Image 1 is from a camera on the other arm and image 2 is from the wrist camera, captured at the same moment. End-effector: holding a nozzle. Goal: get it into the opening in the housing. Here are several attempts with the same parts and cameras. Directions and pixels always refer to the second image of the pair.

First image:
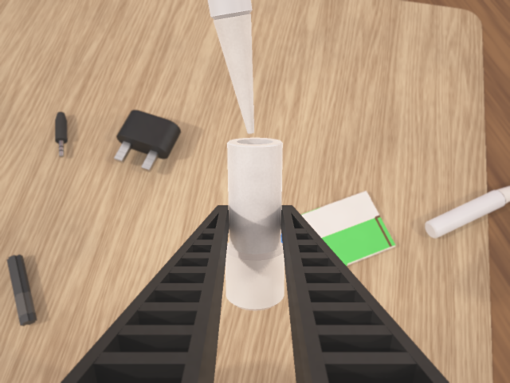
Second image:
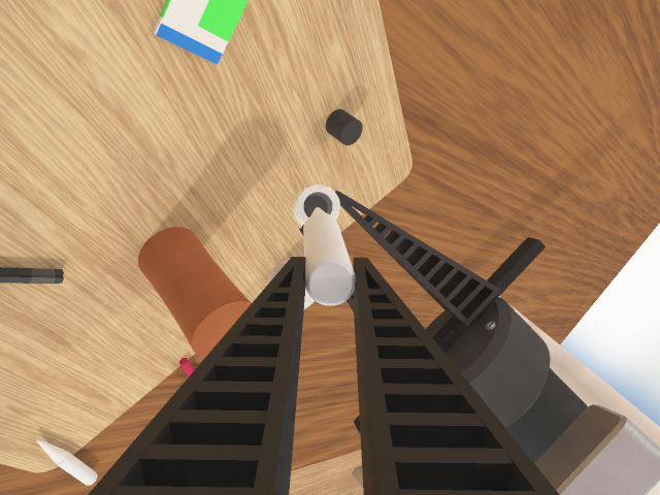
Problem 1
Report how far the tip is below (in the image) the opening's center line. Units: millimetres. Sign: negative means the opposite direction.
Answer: 1
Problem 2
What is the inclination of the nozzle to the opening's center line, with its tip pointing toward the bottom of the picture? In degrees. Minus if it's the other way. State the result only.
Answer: -12
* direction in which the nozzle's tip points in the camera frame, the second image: [-0.06, -0.26, 0.96]

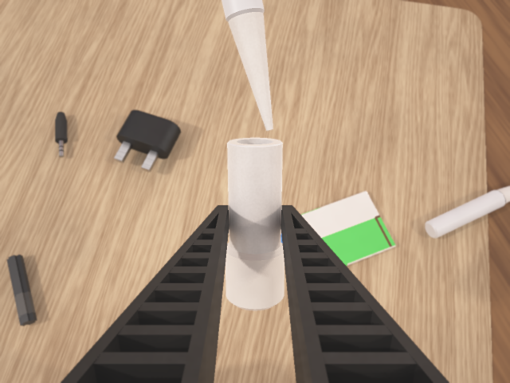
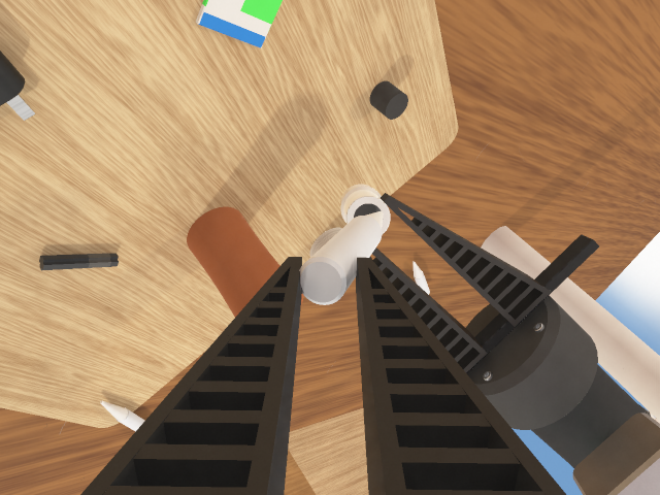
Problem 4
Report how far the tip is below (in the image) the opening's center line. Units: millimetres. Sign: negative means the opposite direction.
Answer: -2
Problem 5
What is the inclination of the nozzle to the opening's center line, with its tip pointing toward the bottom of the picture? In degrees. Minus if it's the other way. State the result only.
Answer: -4
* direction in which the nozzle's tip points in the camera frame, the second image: [0.25, -0.24, 0.94]

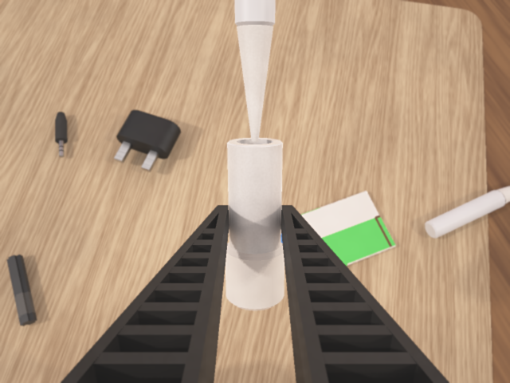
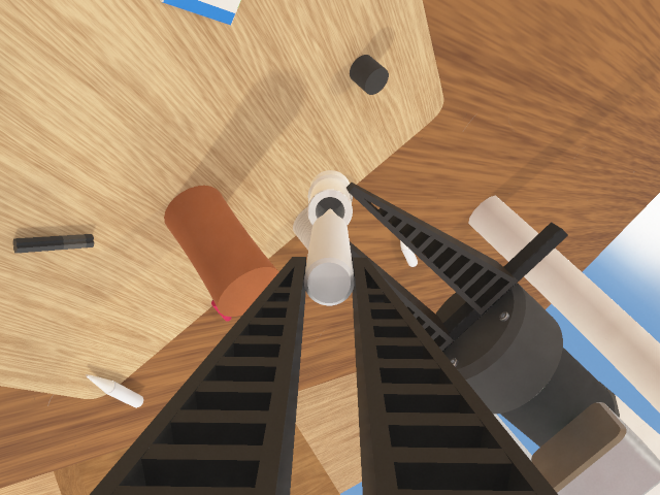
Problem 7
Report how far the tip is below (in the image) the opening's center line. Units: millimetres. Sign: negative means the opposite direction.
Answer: 0
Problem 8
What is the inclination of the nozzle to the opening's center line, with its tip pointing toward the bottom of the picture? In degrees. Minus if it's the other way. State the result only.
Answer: 0
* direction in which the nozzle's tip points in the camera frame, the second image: [0.00, -0.25, 0.97]

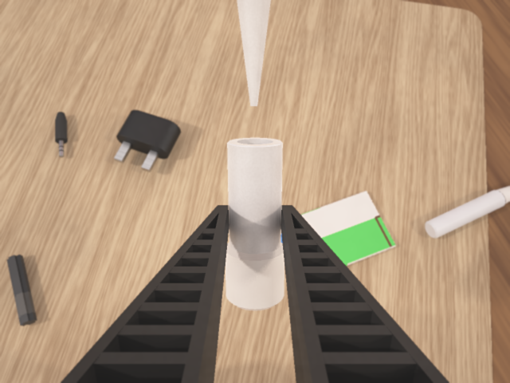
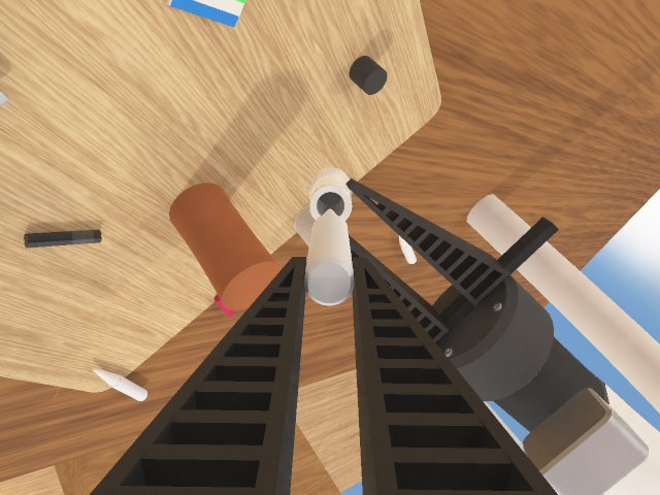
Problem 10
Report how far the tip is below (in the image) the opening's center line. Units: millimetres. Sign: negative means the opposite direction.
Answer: 0
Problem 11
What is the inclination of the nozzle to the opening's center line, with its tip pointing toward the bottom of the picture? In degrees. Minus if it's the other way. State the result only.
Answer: 0
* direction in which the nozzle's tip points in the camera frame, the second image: [0.00, -0.25, 0.97]

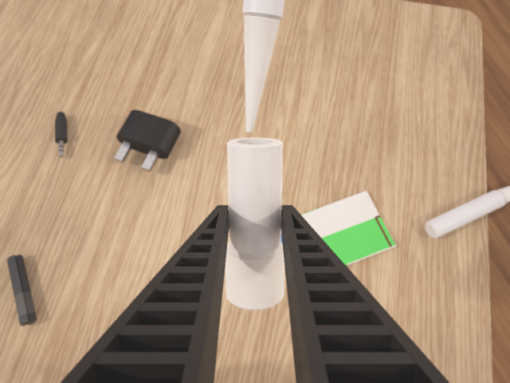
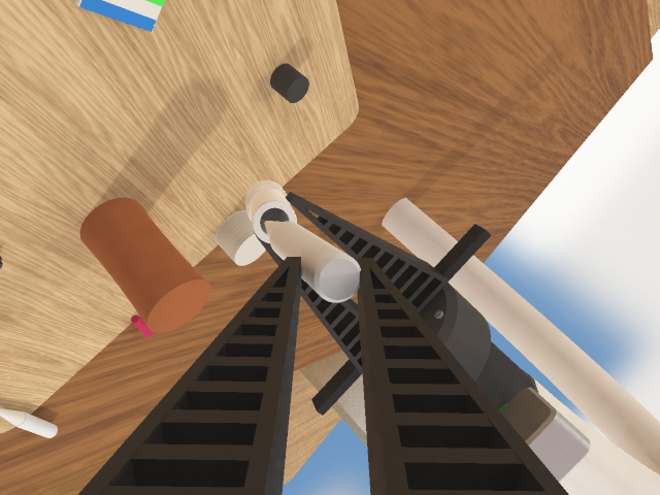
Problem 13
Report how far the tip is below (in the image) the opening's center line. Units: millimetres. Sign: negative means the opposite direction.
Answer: 0
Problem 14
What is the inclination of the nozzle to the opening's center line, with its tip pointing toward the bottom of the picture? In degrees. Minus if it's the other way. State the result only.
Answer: 3
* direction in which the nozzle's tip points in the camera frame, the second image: [-0.30, -0.19, 0.93]

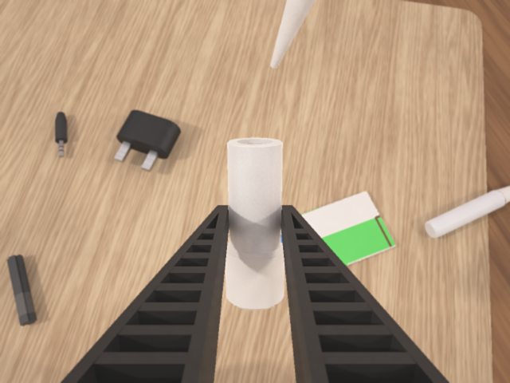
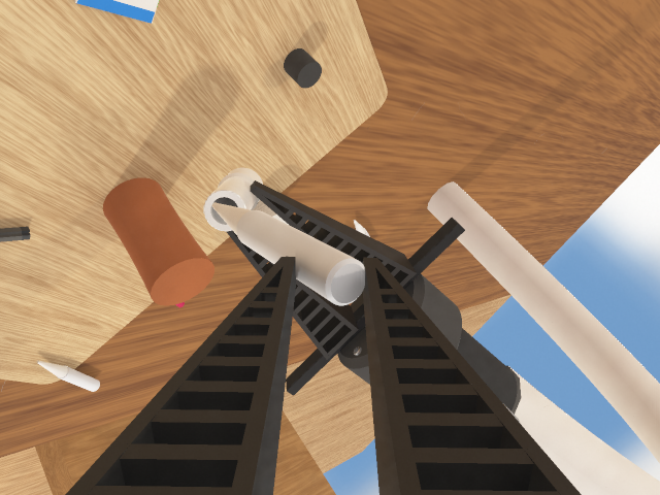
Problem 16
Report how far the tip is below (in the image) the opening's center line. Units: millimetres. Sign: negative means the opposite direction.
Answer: -8
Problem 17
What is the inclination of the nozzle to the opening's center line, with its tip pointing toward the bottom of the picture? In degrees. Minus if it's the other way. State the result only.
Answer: -2
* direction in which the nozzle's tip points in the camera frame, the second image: [-0.53, -0.27, 0.80]
